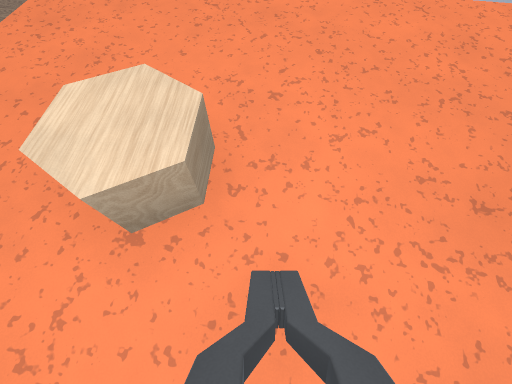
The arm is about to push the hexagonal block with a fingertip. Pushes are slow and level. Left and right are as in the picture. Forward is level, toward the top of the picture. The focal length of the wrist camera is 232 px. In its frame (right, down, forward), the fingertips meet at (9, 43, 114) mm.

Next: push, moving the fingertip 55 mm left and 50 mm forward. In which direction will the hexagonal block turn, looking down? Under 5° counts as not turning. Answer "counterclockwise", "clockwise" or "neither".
neither

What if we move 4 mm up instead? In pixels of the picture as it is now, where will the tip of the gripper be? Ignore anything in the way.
(275, 278)
